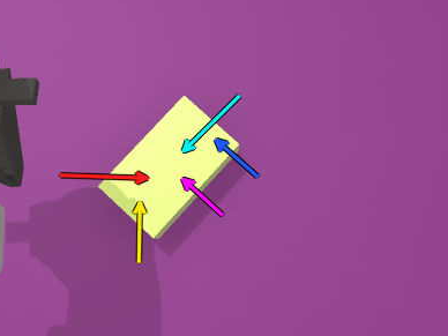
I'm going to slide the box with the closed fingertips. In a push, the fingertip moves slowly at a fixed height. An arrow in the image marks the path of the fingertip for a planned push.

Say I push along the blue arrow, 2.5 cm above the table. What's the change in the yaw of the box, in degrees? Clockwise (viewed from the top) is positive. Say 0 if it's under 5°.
-22
